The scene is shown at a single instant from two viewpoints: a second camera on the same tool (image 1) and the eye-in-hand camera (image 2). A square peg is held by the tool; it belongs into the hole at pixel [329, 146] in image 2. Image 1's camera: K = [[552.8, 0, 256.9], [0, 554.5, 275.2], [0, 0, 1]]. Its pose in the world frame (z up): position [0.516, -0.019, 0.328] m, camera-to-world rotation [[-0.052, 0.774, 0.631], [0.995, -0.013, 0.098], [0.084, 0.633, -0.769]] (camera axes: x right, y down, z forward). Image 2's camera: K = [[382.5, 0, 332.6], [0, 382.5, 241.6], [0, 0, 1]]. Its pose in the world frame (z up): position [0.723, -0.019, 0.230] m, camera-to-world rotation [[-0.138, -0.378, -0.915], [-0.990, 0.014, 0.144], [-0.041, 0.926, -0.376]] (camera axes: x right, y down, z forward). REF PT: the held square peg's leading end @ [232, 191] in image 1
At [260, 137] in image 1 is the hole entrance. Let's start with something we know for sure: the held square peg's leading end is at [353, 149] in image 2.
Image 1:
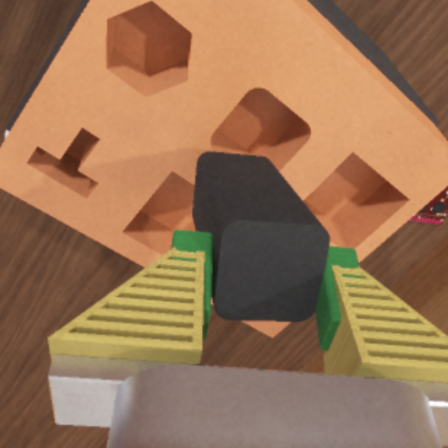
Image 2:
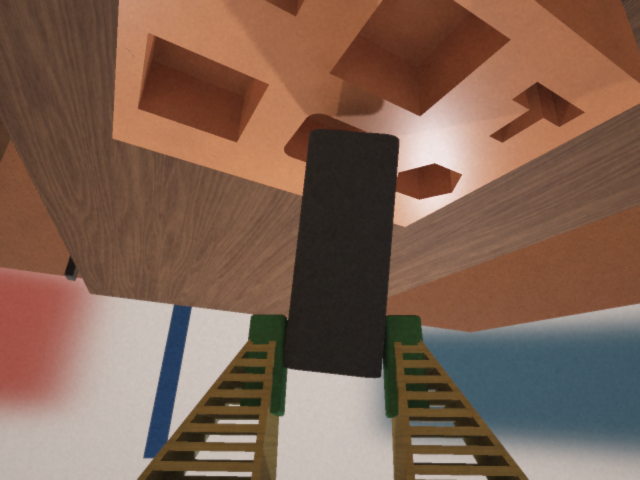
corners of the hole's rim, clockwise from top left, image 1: [256, 80], [317, 131], [264, 187], [204, 143]
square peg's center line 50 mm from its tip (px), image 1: [257, 245]
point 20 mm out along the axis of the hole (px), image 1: [266, 163]
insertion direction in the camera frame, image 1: [-0.08, -0.63, 0.77]
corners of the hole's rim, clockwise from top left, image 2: [312, 109], [384, 139], [343, 175], [279, 153]
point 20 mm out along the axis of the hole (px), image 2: [327, 192]
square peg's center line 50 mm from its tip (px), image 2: [339, 303]
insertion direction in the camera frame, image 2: [0.04, -0.93, 0.38]
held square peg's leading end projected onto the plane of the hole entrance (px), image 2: [354, 118]
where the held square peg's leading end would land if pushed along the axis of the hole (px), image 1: [230, 174]
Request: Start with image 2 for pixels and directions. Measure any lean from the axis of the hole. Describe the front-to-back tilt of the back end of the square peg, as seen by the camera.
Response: Leaning away from the camera
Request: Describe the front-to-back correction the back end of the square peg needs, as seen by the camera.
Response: Leaning toward the camera
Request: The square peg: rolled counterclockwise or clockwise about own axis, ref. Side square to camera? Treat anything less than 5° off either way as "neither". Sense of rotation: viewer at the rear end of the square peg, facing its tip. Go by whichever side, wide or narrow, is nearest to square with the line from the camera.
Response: neither
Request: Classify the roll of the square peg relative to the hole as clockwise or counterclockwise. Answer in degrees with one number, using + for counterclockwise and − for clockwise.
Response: 31
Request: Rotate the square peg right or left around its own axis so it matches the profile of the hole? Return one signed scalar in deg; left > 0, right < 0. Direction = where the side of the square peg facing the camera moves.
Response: -31
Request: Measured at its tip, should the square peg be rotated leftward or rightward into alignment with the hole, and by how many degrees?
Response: Leftward, 3°
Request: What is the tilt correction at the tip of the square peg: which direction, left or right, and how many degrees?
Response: Left, 3°
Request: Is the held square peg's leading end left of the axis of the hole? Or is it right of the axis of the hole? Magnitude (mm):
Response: right, 8.5 mm
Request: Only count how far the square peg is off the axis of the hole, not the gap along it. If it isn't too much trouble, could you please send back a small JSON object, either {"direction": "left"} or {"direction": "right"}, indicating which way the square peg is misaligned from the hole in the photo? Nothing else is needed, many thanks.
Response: {"direction": "right"}
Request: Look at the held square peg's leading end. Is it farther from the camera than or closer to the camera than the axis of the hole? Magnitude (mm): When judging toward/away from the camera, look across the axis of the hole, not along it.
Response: closer, 16.4 mm
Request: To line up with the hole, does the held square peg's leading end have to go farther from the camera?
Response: yes
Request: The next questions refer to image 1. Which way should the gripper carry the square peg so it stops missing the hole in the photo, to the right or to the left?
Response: It should carry it to the right.
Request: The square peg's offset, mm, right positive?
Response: -13.1 mm
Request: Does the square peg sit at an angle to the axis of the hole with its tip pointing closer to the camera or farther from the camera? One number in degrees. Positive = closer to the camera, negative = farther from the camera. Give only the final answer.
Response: -12
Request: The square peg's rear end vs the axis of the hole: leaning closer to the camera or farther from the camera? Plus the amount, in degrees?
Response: closer, 12°
